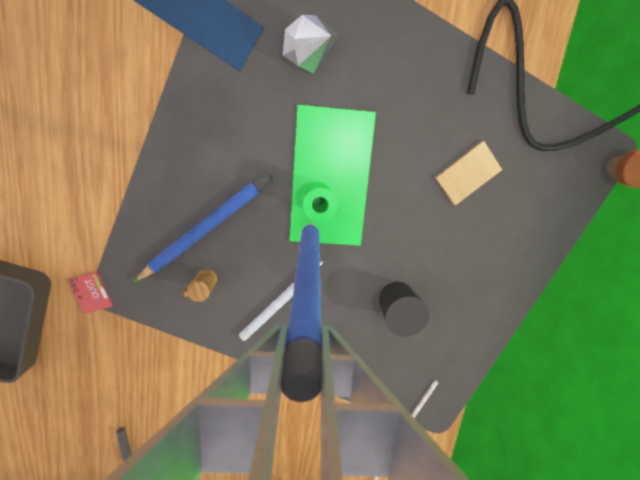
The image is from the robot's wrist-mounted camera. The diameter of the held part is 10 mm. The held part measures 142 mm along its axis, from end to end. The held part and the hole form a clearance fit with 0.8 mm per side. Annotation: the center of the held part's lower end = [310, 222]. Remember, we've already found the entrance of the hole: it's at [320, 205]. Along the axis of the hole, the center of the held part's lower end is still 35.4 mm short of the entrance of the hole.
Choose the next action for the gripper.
Swing the held part's tail end 3° to the right and 3° toward the top of the picture, pivoting on its leading end. Move the held part 0.75 cm to the right and 0.42 cm toward the top of the picture. Then slide it straight in.
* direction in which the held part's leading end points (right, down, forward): [-0.03, -0.31, 0.95]
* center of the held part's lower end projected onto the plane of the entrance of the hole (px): [309, 211]
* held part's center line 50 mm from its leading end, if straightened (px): [313, 247]
